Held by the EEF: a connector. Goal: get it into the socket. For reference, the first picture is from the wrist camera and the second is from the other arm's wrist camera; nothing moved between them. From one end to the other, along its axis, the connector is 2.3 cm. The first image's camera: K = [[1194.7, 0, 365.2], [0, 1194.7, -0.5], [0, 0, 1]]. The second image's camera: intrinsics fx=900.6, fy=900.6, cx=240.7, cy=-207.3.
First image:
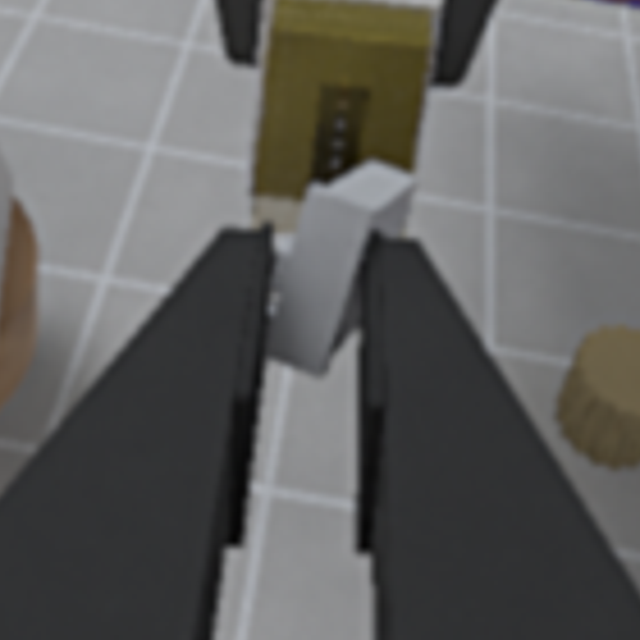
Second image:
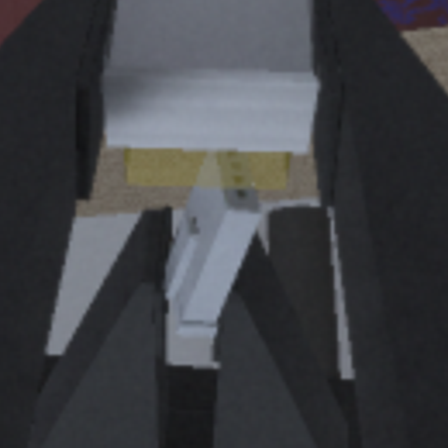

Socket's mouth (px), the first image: [338, 140]
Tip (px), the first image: [376, 231]
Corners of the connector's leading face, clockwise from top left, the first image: [372, 161], [419, 177], [381, 301], [335, 284]
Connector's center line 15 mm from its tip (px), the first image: [339, 263]
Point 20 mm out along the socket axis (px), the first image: [334, 229]
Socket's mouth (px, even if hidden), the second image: [210, 89]
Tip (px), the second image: [236, 172]
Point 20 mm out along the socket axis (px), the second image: [206, 173]
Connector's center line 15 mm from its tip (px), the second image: [204, 251]
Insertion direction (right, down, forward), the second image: [0.04, -0.79, -0.61]
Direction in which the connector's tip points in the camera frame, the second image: [0.31, -0.89, -0.32]
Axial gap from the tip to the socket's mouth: 19.6 mm
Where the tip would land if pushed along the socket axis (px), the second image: [243, 90]
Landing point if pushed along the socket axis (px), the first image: [375, 143]
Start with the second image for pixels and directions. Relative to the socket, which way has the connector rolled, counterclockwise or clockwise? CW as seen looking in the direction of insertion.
Clockwise
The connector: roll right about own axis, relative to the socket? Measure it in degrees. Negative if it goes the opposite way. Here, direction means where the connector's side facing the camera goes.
+7.9
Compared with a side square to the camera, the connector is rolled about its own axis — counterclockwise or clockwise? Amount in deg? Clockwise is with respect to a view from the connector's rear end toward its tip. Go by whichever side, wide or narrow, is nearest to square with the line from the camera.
Clockwise, 26.4°
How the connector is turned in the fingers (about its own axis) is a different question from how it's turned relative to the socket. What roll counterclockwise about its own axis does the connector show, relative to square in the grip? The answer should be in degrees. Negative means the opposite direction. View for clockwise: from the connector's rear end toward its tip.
-13.2
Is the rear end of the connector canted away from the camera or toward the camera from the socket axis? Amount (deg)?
Toward, 18.3°
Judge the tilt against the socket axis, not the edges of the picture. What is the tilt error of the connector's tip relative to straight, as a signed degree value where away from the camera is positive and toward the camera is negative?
+18.3°
